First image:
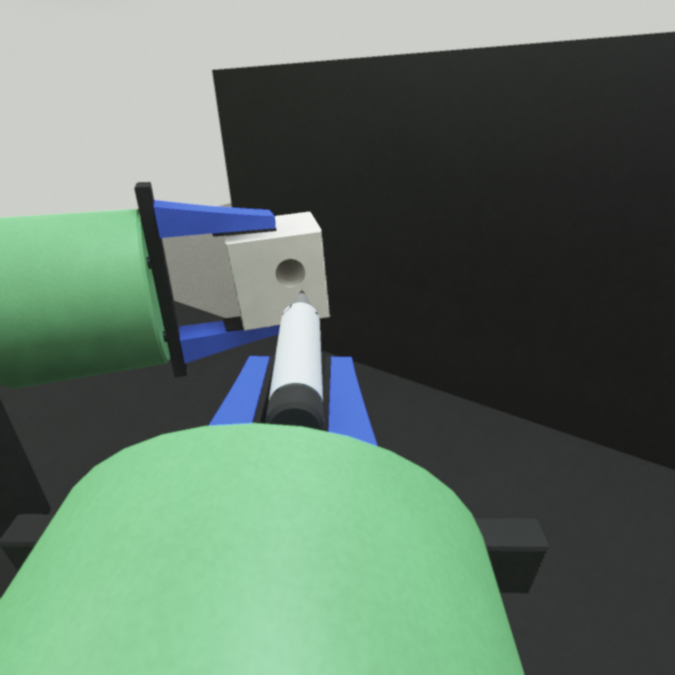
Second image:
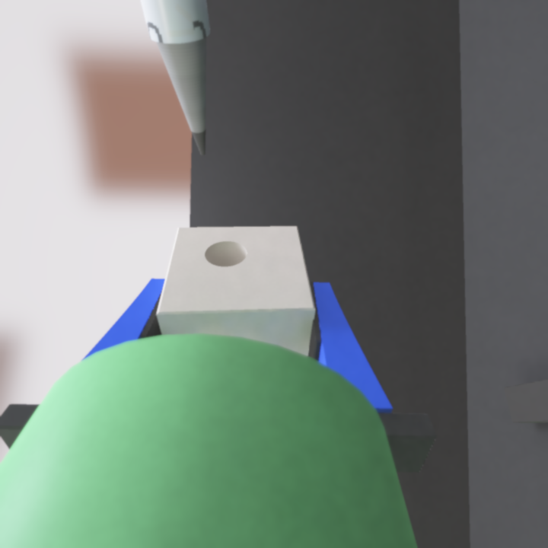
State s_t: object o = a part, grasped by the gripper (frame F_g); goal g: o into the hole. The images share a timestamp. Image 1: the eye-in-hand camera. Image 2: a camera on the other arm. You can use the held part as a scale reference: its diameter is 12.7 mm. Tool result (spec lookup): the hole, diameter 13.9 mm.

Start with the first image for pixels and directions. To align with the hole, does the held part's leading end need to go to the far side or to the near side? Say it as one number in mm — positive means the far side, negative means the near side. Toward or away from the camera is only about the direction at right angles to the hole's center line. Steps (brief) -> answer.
The first image: leading end at [302, 291], hole at [290, 273]
The second image: leading end at [203, 153], hole at [225, 253]
Let g be the gap along the axis, d the offset away from the first image's camera, and s the offset to the right in the first image
s ≈ 2.4 mm
In the first image it looks 8.0 mm out along the axis: 0.36 g + 0.93 d - 0.02 s = 8.0
In the second image it looks 27.4 mm out along the axis: 0.79 g + 0.04 d + 0.61 s = 27.4
Solving: g = 33.0 mm, d = -4.1 mm
Answer: 4.1
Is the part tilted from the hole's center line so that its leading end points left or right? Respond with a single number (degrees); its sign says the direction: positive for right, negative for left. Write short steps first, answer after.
Leading end at [302, 291]
50 mm back along its center line: [298, 351]
If it were straight, that would be at [323, 357]
The difference has a component of 21.6 px left
At about 3.44 px/mm, that's 21.6 / 3.44 = 6.3 mm
Its back end leans asin(6.3 / 50) = 7° that way, so its leading end points right
Answer: 7
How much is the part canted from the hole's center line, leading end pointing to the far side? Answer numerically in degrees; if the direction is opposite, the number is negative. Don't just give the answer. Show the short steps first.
If it were straight, the part would be seen about 24° from end-on
It's seen about 20° from end-on
Its back end leans 24 - 20 = 4° to the near side, so its leading end points to the far side
Answer: 4
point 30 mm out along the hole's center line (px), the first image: [298, 299]
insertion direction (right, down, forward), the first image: [-0.19, -0.48, 0.86]
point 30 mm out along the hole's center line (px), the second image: [219, 167]
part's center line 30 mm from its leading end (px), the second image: [178, 21]
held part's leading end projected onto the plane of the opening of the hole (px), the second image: [212, 250]
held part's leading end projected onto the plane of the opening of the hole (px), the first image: [293, 263]
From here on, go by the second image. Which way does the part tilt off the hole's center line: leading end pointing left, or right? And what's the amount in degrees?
right, 4 degrees
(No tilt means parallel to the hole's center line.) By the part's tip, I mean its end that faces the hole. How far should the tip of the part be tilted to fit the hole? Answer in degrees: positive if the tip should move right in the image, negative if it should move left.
-4°
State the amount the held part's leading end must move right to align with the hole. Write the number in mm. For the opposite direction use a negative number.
4.2
